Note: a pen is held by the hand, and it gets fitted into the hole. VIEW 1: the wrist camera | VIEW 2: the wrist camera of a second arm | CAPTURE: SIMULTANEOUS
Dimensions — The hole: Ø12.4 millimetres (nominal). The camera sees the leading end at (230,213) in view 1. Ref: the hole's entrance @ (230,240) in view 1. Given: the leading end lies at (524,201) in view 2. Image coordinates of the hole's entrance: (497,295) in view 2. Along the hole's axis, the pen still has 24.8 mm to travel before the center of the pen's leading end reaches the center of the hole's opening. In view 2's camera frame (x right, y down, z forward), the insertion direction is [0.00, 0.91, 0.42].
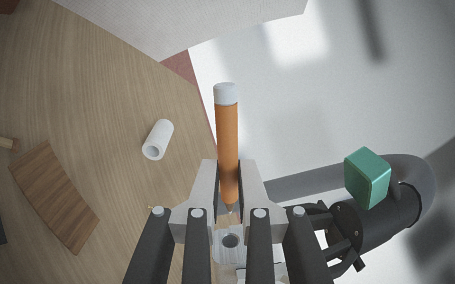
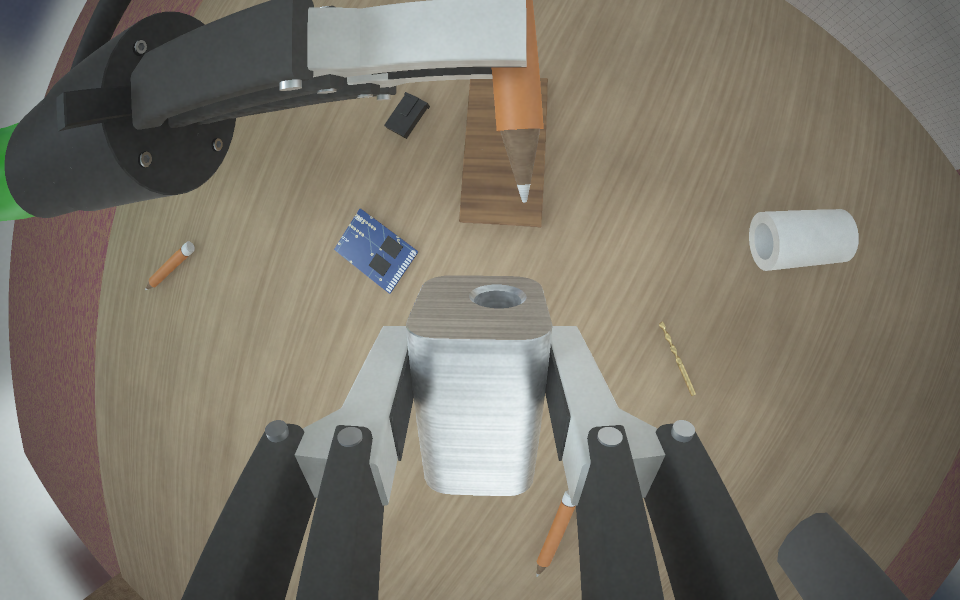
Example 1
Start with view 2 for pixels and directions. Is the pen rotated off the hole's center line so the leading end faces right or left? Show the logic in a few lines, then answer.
Leading end at (524,201)
20 mm back along its center line: (519,118)
If it were straight, that would be at (526,118)
The difference has a component of 7.2 px left
At about 4.36 px/mm, that's 7.2 / 4.36 = 1.7 mm
Its tail end leans asin(1.7 / 20) = 5° that way, so its leading end points right
Answer: Right

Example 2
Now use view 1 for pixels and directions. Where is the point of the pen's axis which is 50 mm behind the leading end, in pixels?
(227,155)

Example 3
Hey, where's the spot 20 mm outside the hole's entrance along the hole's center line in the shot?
(230,224)

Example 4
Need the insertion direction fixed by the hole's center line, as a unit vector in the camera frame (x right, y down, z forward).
[0.00, 0.90, 0.43]

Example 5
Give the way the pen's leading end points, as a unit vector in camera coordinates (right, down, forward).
[0.03, 0.86, 0.50]

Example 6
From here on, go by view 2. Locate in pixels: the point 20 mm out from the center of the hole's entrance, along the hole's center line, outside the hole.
(499,220)

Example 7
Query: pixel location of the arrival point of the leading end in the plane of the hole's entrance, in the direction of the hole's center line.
(520,296)

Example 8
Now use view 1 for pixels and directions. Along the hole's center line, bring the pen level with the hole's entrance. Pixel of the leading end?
(229,234)
